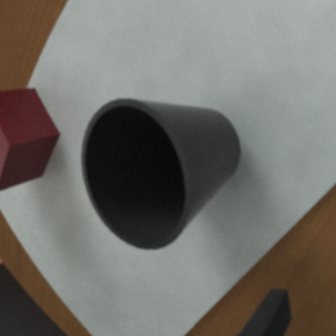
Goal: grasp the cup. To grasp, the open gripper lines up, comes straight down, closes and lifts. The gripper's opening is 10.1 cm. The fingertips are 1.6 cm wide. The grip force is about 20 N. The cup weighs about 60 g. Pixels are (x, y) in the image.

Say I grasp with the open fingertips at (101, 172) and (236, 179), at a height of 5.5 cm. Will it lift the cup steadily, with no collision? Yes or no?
Yes
